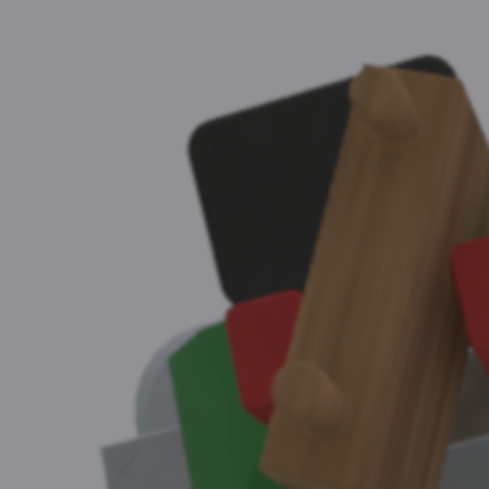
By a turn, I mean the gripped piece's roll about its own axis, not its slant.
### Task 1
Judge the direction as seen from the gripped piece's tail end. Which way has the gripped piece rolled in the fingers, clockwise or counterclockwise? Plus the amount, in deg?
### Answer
counterclockwise, 27.2 degrees

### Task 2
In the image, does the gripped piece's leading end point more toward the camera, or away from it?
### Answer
toward
